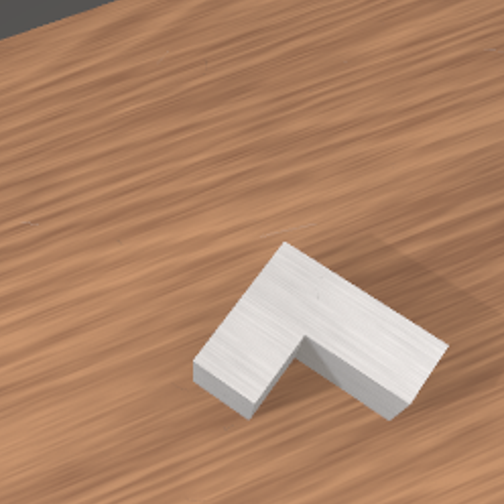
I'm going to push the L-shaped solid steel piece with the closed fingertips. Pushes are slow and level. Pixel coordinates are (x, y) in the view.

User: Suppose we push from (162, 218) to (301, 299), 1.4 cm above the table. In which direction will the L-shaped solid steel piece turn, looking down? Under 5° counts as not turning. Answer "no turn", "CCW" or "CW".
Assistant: CW
